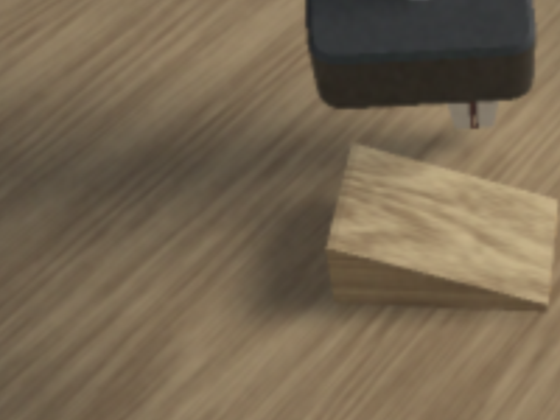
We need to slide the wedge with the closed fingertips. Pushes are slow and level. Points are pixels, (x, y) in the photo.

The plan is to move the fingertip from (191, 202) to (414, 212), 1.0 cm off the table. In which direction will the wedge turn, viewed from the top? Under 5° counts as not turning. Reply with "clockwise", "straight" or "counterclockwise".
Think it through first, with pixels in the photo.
In the photo, it goes mostly right.
The center of mass is at (422, 233). Projected to the push's height, it's at (422, 225).
The push's line passes above the center of mass.
Pushing right, above the center of mass, turns it clockwise.
Answer: clockwise
